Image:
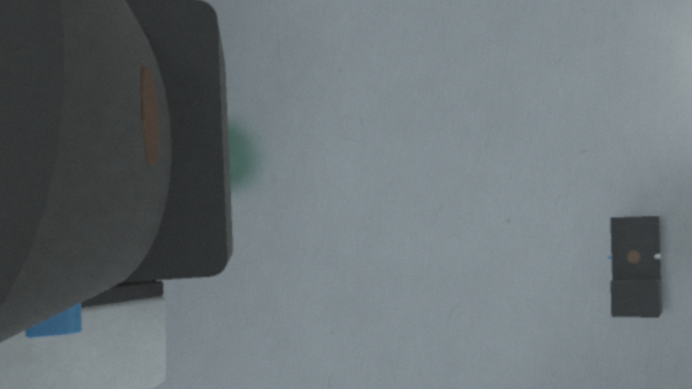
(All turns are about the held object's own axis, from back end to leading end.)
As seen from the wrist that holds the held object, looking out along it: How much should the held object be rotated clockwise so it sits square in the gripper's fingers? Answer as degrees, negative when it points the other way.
2
